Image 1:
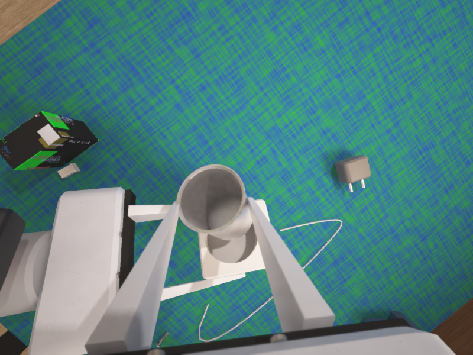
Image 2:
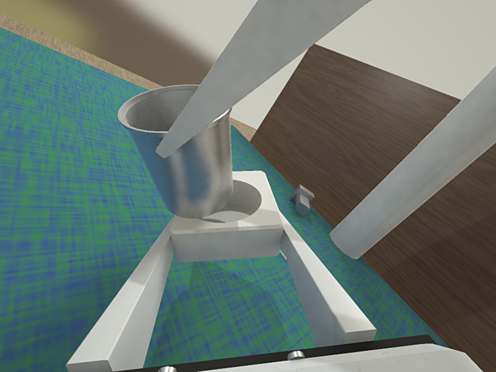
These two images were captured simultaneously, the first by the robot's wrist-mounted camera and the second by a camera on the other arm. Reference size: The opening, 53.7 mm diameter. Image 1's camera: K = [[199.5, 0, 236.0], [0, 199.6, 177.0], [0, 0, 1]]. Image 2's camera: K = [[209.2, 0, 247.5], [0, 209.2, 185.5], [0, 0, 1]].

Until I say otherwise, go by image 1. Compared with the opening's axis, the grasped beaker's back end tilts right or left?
left
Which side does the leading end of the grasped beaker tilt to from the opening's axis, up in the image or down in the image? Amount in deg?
1° down
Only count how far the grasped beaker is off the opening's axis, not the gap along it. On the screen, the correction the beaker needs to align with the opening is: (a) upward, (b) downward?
(b) downward
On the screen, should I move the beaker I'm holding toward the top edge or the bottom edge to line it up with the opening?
bottom
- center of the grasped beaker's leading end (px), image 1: (229, 216)
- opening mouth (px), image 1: (231, 234)
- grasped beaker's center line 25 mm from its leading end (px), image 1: (222, 209)
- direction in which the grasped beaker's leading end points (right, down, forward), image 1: [0.22, 0.41, 0.88]
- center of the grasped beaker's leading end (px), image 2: (198, 190)
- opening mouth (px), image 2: (223, 197)
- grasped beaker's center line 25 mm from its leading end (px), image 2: (191, 162)
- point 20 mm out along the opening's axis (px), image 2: (222, 172)
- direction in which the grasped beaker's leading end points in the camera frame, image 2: [0.01, 0.71, 0.70]
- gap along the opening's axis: 5.8 mm
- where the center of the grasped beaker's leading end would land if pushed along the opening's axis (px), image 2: (199, 197)
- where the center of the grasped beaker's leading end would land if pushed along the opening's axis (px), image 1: (229, 217)
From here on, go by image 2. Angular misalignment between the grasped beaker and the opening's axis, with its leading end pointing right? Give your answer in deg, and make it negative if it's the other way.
4
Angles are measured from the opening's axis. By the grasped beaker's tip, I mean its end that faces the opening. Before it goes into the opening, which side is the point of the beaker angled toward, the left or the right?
It's angled toward the right.
